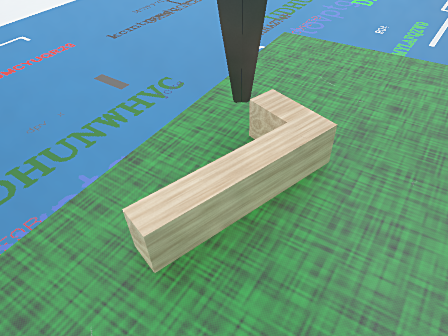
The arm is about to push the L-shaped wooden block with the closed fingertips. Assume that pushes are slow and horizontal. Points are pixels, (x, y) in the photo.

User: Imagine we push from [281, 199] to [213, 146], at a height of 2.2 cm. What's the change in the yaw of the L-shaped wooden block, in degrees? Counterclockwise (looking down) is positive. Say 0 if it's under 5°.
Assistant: -34
